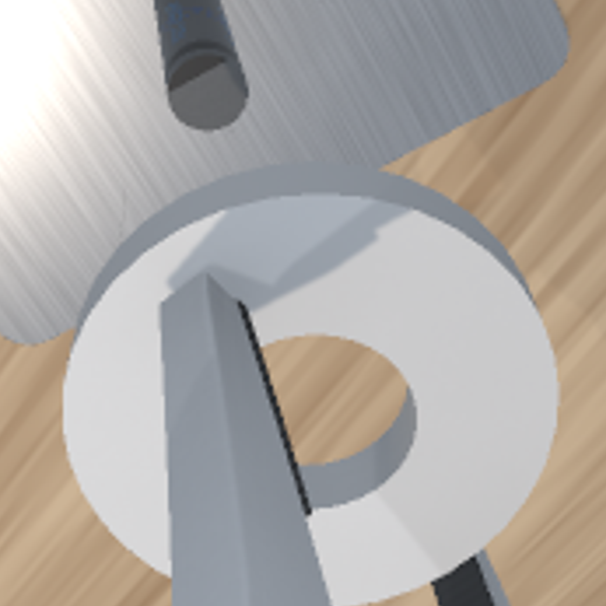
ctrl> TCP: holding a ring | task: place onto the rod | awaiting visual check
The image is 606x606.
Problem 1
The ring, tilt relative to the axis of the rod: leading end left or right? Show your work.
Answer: Leading end at (308, 383)
10 mm back along its center line: (313, 444)
If it were straight, that would be at (322, 444)
The difference has a component of 8.2 px left
At about 10.9 px/mm, that's 8.2 / 10.9 = 0.8 mm
Its rear end leans asin(0.8 / 10) = 5° that way, so its leading end points right
Answer: Right

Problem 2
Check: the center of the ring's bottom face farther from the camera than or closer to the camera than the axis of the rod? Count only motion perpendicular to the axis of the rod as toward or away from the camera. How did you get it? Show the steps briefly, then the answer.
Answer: Leading end at (308, 383), rod at (207, 93)
Gap along the axis ≈ 63.0 mm
Pushed straight on, it lands at (246, 137)
Its miss has a component of 51.5 px farther from the camera
Scale that way ≈ 6.63 px/mm
Offset = 51.5 / 6.63 = 7.8 mm
Answer: Farther

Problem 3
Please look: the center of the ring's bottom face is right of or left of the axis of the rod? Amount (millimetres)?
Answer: Right, 3.8 mm
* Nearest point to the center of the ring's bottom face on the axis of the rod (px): (255, 325)
